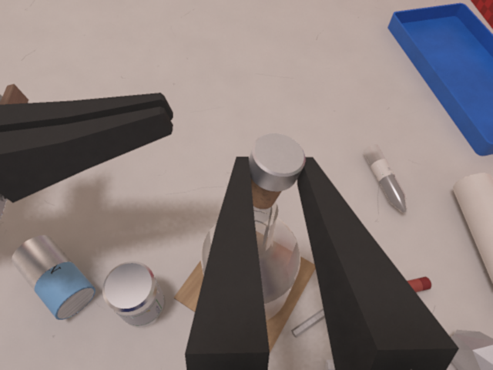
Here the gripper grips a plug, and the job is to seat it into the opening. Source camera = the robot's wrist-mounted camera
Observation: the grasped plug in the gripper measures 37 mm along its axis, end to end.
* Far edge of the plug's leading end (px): (262, 185)
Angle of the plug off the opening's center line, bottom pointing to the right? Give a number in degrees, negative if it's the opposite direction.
-8
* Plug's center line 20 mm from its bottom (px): (270, 174)
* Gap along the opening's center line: 17.2 mm
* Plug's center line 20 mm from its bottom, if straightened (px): (264, 175)
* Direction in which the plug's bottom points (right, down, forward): [-0.18, 0.55, 0.82]
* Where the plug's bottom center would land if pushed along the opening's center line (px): (259, 212)
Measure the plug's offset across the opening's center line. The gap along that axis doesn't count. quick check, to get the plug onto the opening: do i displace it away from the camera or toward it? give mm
away from the camera, 1.8 mm
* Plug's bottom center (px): (261, 197)
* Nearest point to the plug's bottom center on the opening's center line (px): (258, 193)
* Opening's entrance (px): (256, 209)
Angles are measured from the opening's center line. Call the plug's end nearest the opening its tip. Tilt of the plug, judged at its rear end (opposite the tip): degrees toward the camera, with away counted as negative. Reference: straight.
-3°
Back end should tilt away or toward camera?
toward
